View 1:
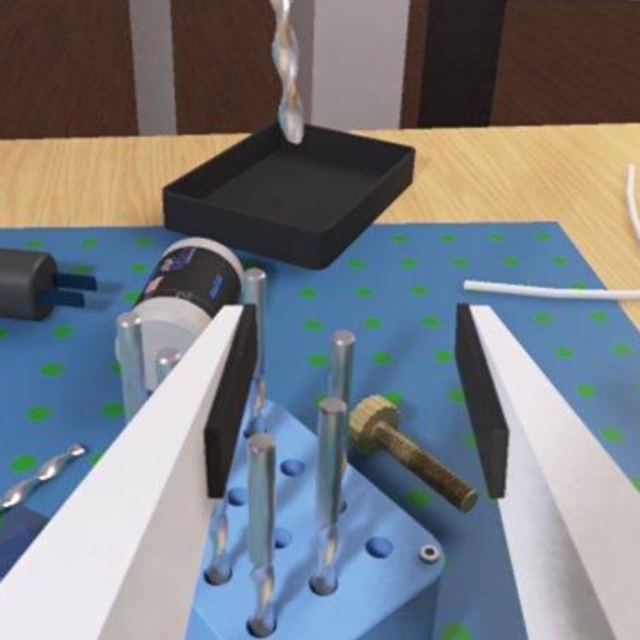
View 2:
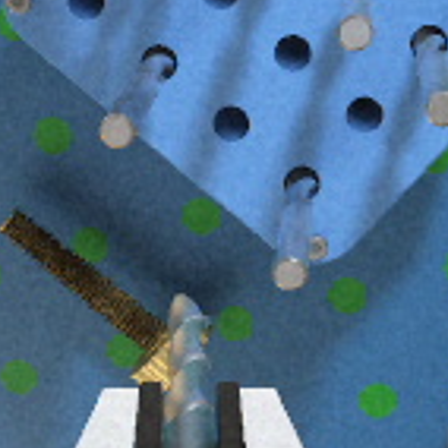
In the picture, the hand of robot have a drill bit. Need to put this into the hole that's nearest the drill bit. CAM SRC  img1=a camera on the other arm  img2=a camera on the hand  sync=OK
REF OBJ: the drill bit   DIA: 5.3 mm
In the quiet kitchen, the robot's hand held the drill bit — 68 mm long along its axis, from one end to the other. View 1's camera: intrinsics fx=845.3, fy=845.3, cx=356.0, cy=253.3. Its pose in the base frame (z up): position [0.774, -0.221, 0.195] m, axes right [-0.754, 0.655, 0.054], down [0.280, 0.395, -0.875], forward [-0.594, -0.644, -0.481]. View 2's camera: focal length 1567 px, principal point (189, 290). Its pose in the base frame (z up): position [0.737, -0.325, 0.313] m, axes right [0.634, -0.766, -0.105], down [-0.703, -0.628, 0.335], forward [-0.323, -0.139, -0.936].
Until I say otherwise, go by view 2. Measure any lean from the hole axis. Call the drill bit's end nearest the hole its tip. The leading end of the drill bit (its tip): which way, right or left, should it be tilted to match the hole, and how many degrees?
Right, 6°
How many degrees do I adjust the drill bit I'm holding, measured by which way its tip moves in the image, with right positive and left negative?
6°
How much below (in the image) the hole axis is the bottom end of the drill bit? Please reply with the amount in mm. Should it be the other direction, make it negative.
2.3
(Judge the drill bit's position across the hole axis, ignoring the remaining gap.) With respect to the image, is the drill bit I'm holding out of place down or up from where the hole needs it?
down
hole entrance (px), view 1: (292, 467)
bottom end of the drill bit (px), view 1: (293, 139)
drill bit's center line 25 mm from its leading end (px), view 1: (282, 19)
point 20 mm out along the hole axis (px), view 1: (293, 407)
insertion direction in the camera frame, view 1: [-0.05, 0.88, 0.48]
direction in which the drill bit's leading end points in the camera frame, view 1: [0.05, 0.88, 0.47]
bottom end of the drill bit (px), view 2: (189, 310)
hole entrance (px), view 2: (231, 123)
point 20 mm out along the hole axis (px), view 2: (221, 152)
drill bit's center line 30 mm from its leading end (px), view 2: (189, 406)
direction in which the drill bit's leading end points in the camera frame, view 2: [0.00, -0.33, 0.94]
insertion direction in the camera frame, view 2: [0.10, -0.34, 0.94]
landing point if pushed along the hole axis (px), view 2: (241, 136)
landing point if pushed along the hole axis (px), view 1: (287, 460)
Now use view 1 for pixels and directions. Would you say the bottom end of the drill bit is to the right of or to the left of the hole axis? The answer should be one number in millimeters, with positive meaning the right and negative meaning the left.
-1.4
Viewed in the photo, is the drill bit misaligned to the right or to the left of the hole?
Left
